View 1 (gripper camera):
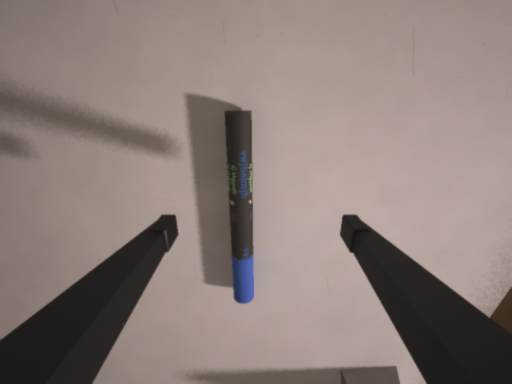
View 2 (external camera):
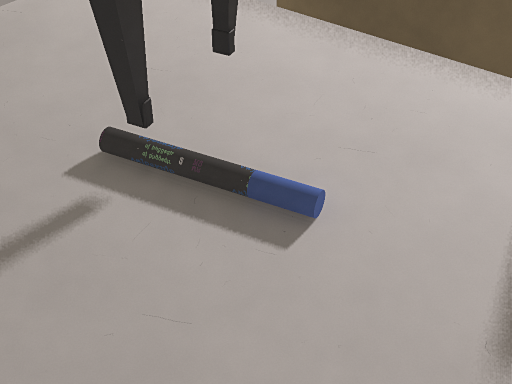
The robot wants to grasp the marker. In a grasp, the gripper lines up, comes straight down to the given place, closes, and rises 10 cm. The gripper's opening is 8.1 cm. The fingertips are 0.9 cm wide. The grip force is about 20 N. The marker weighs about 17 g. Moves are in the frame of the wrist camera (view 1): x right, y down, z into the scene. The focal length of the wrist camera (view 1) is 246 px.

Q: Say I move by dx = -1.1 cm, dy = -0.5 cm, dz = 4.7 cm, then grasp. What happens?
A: It's held firmly, and lifts cleanly.

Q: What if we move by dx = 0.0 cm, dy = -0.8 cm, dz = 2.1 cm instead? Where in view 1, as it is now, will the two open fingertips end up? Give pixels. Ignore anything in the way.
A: [188, 205] and [328, 205]

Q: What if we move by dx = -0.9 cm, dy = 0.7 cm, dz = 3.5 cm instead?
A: [181, 228] and [308, 228]

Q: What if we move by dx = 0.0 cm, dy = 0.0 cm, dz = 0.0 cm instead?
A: [177, 225] and [341, 225]

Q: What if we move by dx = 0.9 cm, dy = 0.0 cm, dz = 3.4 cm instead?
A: [208, 217] and [335, 217]

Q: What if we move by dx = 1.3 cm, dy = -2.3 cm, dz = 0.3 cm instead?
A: [205, 178] and [364, 178]

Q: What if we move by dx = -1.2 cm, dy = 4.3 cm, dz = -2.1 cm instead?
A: [132, 334] and [329, 336]

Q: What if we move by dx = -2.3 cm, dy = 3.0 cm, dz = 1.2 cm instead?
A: [142, 276] and [290, 277]

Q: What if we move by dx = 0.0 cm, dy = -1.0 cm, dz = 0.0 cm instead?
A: [177, 204] and [340, 204]
